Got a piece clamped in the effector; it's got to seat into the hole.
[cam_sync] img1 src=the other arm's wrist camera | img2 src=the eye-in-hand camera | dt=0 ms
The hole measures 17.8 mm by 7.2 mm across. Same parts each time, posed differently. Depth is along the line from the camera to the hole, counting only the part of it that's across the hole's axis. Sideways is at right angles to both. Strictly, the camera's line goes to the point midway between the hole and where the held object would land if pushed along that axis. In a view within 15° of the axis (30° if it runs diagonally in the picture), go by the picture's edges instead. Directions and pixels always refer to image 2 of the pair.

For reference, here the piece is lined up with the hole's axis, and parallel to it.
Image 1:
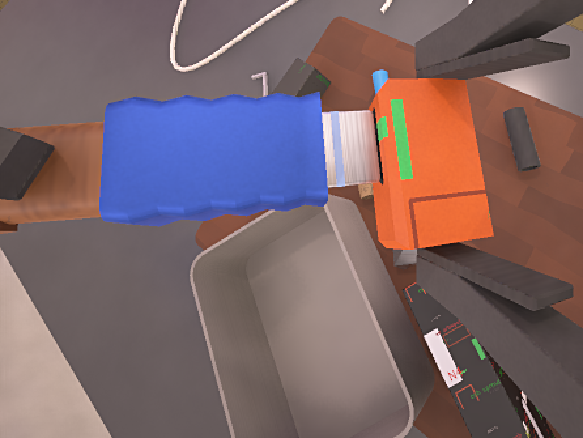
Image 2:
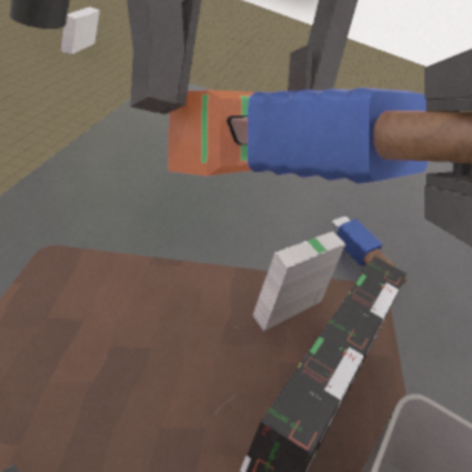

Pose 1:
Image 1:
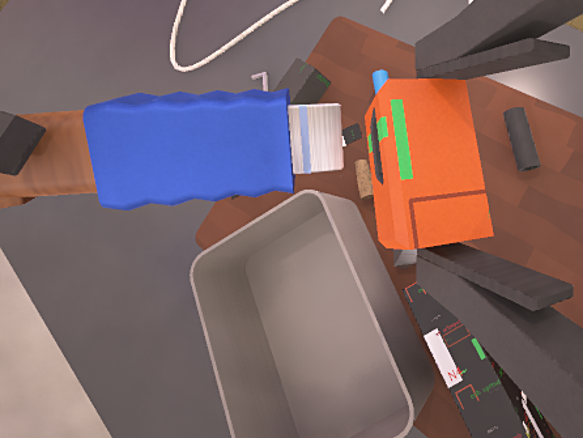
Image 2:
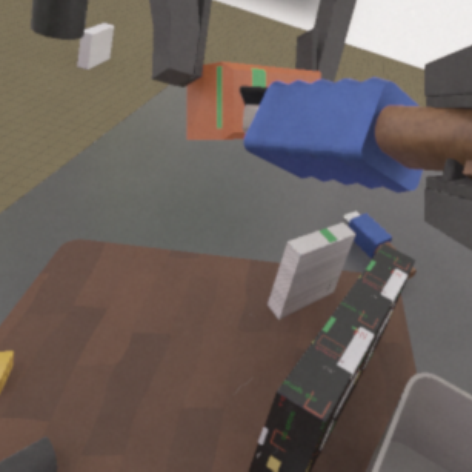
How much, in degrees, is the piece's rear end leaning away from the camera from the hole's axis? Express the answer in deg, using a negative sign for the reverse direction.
-1
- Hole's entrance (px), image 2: (266, 100)
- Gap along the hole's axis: 6.9 mm

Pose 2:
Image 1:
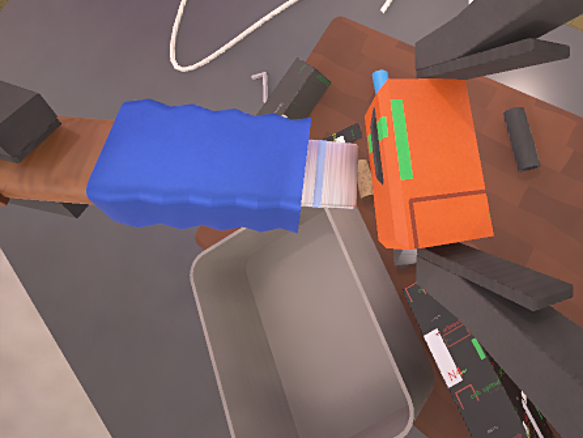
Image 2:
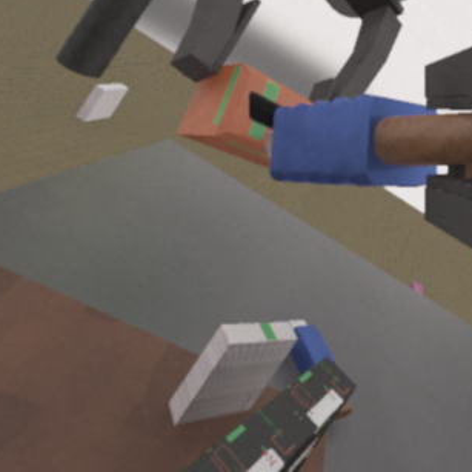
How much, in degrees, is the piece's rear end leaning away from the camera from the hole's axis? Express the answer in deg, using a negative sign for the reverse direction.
-10
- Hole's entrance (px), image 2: (271, 115)
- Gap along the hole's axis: 4.5 mm

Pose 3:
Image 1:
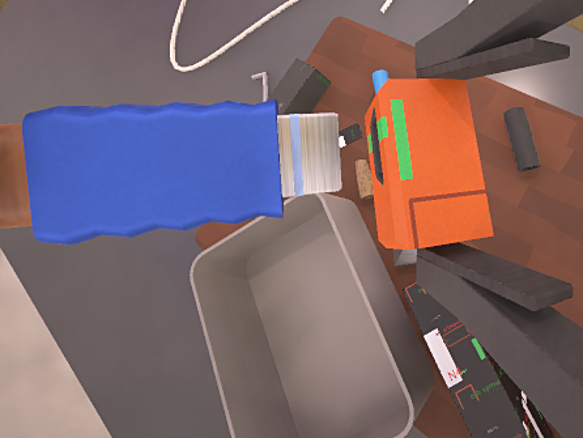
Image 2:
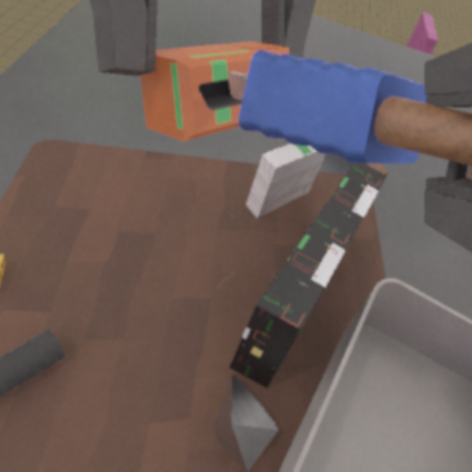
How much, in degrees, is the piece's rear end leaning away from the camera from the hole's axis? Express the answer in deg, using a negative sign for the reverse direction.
0
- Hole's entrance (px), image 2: (230, 92)
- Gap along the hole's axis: 9.4 mm

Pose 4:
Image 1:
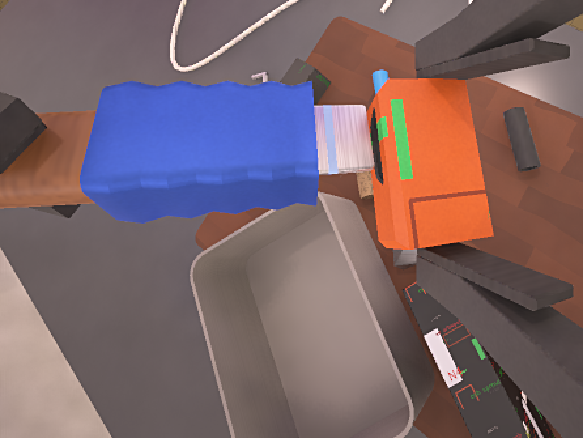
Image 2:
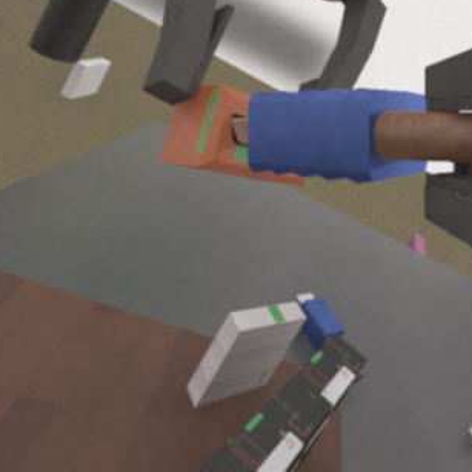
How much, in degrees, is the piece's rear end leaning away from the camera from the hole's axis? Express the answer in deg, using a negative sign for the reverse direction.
-1
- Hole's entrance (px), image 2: (256, 134)
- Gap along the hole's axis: 2.0 mm

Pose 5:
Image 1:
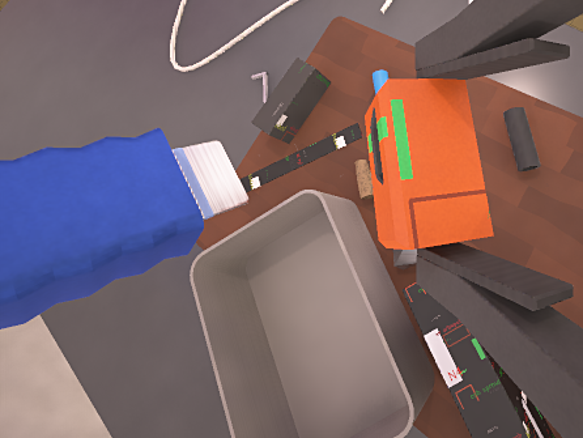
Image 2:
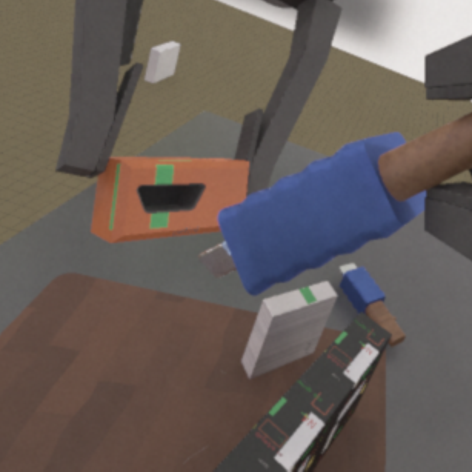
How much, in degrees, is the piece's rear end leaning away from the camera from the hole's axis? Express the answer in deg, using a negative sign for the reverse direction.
+6
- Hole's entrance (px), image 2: (171, 198)
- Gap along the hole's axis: 33.8 mm
